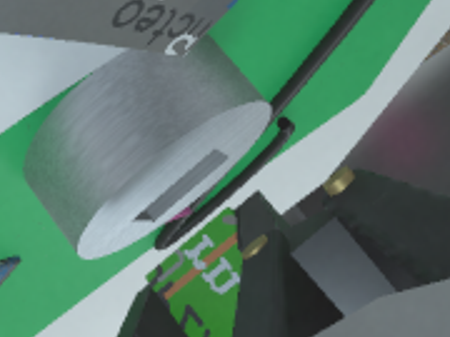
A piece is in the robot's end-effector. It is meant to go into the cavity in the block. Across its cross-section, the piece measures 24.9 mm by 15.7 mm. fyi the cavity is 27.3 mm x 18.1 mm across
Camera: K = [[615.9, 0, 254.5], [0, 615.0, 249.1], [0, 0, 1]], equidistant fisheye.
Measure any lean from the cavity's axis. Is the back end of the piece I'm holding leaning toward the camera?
Yes.

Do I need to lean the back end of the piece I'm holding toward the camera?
No.

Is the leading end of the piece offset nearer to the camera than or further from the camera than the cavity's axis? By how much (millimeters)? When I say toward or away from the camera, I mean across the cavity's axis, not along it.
Unclear from this view: somewhere between 17.0 mm nearer and 5.0 mm nearer. A closer look or another angle would help.

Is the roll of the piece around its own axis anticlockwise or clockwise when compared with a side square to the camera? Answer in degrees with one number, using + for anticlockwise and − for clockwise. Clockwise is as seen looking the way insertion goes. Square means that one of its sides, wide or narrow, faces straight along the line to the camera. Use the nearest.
12

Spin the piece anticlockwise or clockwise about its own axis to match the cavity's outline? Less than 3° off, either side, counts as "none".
none

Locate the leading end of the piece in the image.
[195, 243]

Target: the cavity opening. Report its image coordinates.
[182, 187]

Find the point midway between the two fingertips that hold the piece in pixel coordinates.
[226, 277]

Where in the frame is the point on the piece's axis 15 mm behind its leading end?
[233, 293]

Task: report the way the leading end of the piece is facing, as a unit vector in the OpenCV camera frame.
[-0.61, -0.78, 0.13]

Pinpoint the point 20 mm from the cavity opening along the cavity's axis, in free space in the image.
[230, 248]

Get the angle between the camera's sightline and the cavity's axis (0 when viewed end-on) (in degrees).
77°

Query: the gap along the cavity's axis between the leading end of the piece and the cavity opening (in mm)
15.0 mm

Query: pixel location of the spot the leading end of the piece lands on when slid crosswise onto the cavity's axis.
[218, 232]

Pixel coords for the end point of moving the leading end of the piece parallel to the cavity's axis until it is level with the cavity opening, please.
[156, 194]
